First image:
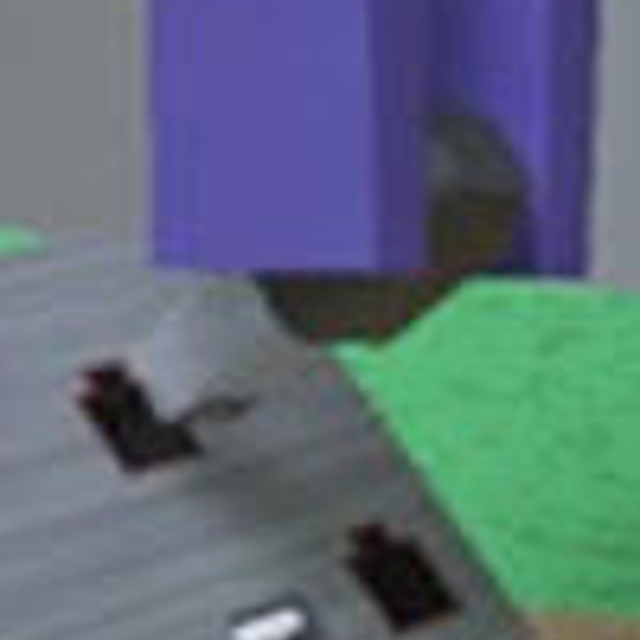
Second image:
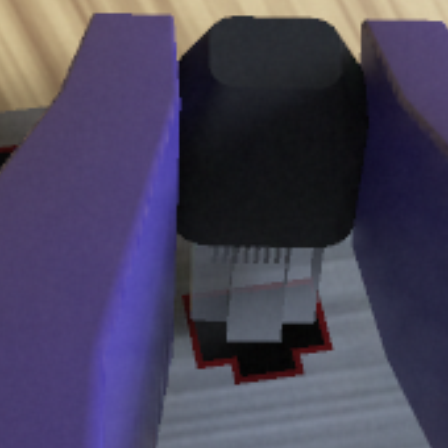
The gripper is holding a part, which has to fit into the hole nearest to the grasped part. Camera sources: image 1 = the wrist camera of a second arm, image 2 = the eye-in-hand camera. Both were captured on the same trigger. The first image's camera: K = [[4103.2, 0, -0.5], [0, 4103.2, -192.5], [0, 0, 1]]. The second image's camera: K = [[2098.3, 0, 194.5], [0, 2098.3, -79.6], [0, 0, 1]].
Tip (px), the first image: (186, 389)
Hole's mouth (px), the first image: (140, 425)
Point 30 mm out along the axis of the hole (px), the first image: (383, 208)
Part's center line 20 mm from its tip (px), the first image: (353, 253)
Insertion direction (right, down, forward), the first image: [-0.63, 0.65, 0.43]
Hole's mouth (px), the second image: (256, 322)
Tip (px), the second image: (251, 294)
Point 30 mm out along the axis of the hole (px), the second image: (277, 136)
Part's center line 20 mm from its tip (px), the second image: (264, 161)
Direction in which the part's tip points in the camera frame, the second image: [-0.04, 0.71, 0.70]
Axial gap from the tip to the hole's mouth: 5.1 mm
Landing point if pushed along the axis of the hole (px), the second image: (248, 323)
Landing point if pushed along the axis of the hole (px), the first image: (146, 425)
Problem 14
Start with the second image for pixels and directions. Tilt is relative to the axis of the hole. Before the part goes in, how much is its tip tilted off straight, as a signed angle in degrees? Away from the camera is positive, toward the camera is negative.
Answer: -3°
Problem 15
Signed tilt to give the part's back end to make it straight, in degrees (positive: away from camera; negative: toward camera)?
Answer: -3°
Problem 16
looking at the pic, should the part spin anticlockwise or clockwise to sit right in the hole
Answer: anticlockwise
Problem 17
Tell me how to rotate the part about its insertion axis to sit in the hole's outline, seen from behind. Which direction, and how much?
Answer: Counterclockwise, 10 degrees
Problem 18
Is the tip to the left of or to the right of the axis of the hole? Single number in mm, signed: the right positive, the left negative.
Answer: -0.8
